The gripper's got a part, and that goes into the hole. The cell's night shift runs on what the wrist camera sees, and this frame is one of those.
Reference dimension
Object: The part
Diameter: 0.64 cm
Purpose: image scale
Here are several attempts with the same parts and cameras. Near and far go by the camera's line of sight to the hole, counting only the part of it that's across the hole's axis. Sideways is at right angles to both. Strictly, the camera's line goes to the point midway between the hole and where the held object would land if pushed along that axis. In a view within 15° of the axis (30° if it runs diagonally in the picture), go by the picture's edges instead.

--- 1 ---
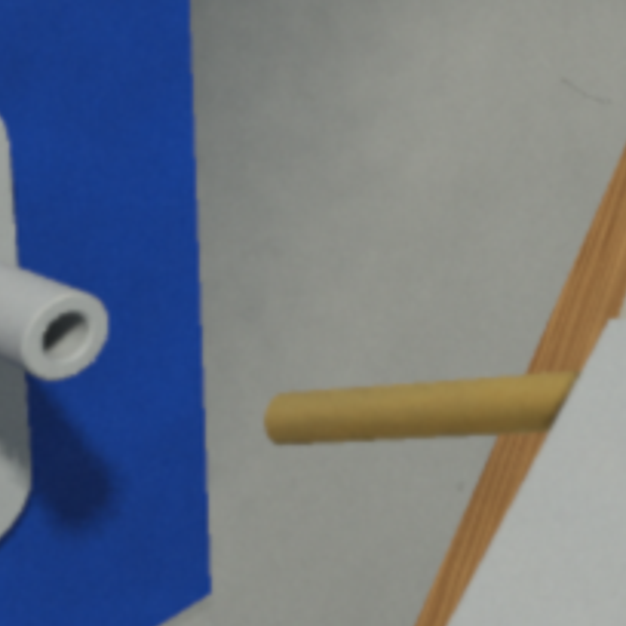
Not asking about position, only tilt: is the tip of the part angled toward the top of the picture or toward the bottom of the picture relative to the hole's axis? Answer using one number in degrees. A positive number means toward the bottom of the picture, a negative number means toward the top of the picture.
17.9

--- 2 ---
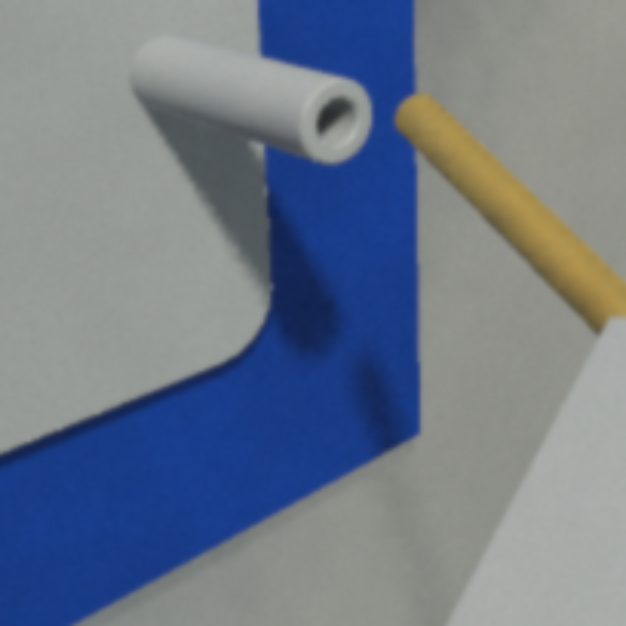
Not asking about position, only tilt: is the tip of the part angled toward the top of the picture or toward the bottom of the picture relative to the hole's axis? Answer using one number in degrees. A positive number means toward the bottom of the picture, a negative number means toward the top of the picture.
-20.5
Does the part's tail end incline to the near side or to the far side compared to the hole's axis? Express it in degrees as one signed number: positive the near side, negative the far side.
3.2
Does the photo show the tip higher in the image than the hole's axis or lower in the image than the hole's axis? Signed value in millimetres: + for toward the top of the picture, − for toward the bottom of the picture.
3.9

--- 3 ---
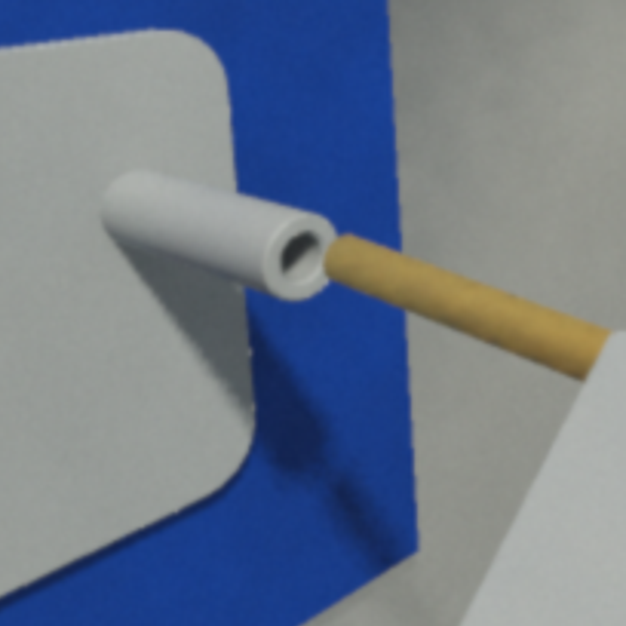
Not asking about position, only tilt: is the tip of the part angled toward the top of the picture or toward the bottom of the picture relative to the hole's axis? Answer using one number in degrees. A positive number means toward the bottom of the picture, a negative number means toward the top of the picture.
-3.0
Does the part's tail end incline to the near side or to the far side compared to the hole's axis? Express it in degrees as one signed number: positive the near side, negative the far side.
-2.5
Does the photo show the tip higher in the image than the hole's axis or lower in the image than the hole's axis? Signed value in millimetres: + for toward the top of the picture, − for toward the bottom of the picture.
1.5

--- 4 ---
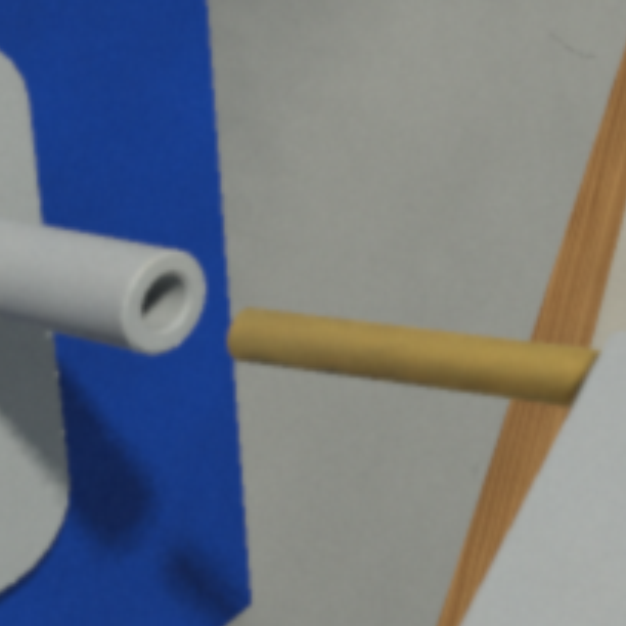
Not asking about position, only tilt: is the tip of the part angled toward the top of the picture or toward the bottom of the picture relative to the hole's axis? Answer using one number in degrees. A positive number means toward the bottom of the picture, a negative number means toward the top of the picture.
3.9
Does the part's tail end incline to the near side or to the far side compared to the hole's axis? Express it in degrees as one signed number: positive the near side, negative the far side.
-3.9
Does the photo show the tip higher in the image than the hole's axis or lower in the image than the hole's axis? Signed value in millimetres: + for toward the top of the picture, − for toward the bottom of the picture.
-1.7

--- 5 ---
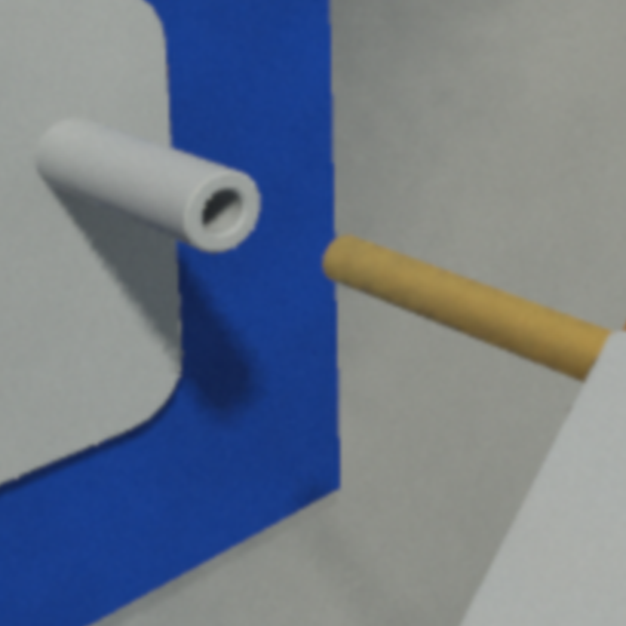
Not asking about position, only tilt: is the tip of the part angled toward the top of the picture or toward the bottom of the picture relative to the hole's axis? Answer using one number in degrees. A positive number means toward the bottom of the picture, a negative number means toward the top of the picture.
0.0
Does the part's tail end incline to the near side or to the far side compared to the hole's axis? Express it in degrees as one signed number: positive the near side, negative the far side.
0.0
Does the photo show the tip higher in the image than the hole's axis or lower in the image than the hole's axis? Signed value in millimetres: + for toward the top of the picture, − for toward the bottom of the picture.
0.0

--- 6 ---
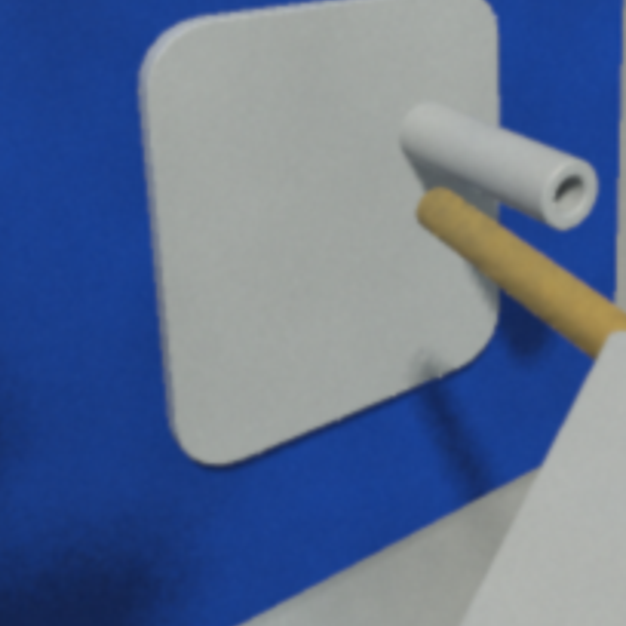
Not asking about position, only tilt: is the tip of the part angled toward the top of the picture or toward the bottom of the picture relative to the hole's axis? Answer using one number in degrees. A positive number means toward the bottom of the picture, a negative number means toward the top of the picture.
-4.9
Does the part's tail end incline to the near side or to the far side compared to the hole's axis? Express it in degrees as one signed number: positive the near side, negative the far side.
5.4

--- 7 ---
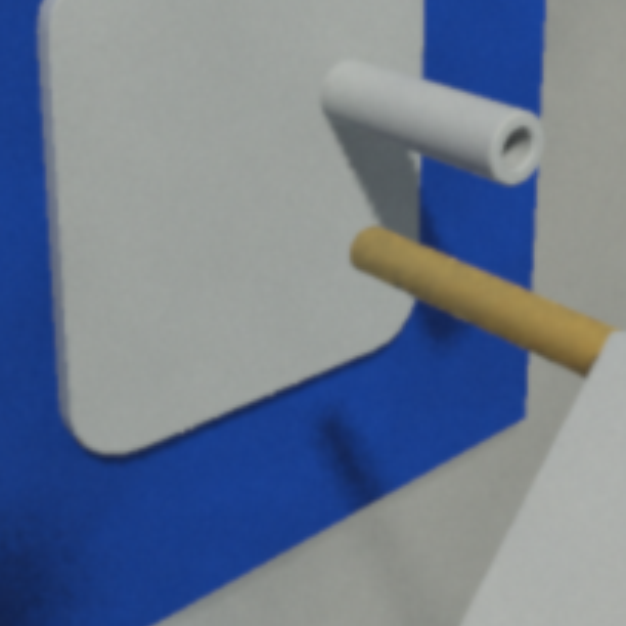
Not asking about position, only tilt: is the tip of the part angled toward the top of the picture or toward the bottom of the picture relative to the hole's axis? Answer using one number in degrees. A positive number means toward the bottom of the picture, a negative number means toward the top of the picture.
0.3
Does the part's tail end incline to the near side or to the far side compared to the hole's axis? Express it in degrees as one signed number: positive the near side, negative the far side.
4.0
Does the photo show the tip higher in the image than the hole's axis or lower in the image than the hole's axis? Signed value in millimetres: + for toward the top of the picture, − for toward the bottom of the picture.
-21.3

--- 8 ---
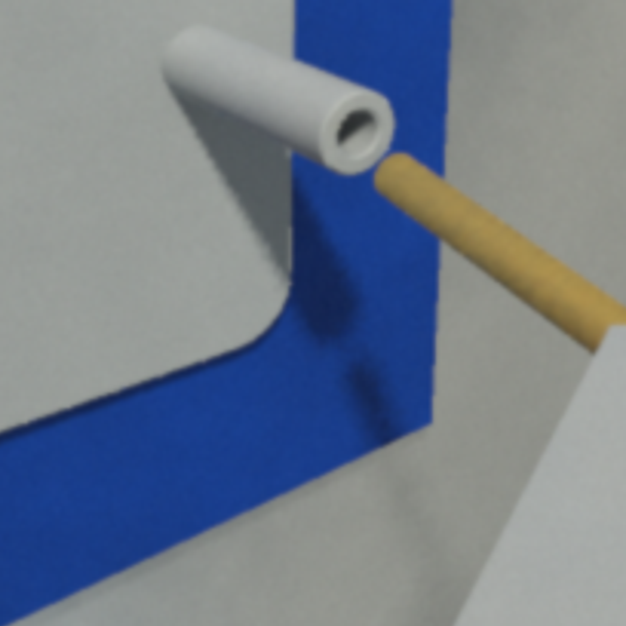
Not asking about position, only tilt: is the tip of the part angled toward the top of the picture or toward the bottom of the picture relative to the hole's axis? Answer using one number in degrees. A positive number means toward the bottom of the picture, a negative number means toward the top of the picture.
-7.2
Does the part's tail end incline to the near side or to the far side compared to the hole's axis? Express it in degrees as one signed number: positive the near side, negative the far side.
1.4
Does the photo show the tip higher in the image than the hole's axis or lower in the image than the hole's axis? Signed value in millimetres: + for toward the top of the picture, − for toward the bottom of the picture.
-3.1
